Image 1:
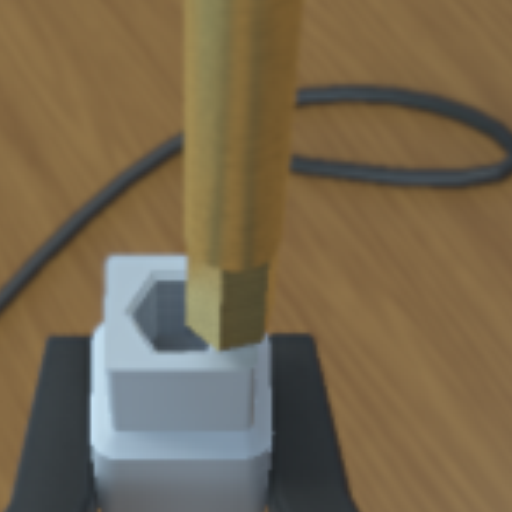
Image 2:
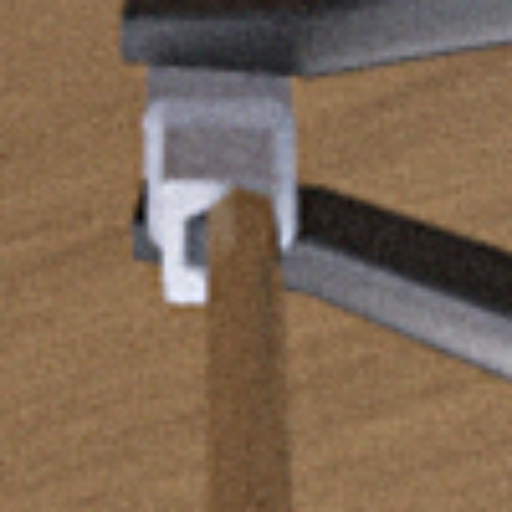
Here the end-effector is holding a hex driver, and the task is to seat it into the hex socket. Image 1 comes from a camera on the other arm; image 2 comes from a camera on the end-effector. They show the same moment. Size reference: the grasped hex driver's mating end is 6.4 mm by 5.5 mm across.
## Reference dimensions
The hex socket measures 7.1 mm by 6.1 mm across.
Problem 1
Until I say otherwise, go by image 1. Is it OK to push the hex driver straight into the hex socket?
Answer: No. Twist the hex driver 14° clockwise, as seen from its rear end. Shift the hex driver 3.5 mm left and 1.9 mm farther from the camera. Then slide it straight in.
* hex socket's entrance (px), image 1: x=180, y=311
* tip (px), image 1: x=230, y=317
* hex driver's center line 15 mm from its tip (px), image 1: x=236, y=180
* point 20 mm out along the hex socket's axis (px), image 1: x=179, y=124
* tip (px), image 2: x=244, y=218
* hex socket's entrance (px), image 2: x=221, y=242
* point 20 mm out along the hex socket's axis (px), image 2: x=221, y=382
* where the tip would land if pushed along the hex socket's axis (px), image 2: x=243, y=204
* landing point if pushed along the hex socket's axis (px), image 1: x=229, y=334
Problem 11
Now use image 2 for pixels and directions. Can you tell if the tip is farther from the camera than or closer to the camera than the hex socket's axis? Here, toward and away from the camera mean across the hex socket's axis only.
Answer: closer
